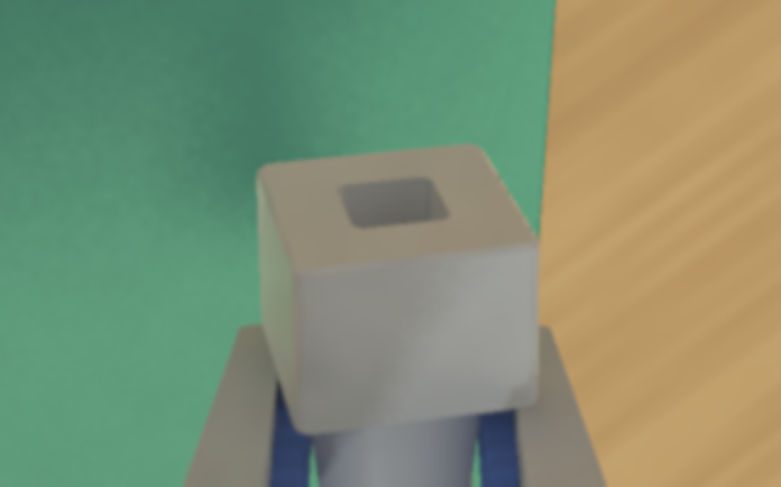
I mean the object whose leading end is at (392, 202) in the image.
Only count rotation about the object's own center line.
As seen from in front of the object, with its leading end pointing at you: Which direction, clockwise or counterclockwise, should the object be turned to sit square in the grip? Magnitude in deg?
clockwise, 12°

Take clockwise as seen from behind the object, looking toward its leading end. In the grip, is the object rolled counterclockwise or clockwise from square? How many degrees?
clockwise, 12°
